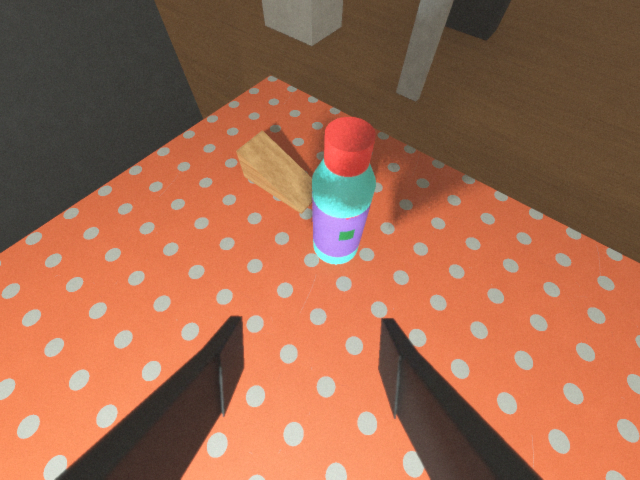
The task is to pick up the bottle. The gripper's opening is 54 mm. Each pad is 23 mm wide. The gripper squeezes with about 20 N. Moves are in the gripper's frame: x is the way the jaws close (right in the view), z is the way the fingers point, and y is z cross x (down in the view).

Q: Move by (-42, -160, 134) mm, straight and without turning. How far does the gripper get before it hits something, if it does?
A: About 88 mm
